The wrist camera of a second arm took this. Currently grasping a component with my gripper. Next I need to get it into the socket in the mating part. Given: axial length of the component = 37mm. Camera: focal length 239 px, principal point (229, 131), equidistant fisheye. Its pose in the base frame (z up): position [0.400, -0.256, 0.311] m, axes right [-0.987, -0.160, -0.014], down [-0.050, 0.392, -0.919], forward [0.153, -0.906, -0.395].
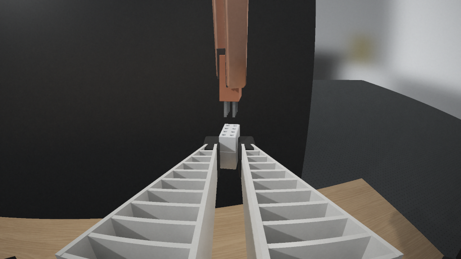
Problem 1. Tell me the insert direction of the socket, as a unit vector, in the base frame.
[0.00, -0.02, -1.00]

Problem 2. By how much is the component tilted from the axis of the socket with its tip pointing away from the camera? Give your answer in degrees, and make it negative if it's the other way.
-7

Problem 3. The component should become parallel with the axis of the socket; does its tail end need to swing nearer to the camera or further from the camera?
Nearer

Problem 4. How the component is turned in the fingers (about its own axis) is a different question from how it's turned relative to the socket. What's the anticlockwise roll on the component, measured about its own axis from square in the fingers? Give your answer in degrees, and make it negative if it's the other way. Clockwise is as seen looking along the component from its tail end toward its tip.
-21

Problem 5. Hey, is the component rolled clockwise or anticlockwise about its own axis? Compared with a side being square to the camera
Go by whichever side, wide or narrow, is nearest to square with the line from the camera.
Clockwise

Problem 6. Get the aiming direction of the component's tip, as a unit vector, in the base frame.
[0.00, 0.11, -0.99]

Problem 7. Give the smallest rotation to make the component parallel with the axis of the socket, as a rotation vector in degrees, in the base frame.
[-7, 0, 0]

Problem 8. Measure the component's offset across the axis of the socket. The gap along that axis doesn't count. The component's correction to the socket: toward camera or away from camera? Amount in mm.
Away from camera, 2.6 mm.

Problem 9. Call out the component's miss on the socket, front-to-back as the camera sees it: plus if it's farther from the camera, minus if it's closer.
-2.6 mm

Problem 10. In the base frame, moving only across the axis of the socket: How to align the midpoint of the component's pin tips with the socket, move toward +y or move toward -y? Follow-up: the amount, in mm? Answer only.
-y, 2.4 mm

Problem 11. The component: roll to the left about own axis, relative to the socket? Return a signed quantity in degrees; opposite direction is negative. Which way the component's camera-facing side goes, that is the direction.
-2

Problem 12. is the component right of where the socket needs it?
yes

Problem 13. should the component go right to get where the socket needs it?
no

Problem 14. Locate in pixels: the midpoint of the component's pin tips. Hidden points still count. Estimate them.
(231, 114)

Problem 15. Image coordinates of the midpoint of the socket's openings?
(229, 129)

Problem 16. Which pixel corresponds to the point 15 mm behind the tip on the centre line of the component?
(231, 90)

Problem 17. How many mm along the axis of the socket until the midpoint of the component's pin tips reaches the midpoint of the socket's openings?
12.0 mm

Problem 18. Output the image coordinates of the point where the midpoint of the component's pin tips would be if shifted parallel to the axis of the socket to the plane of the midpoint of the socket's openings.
(231, 131)

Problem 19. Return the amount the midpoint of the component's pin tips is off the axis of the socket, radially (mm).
2.8 mm

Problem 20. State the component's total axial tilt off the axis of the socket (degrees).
7°
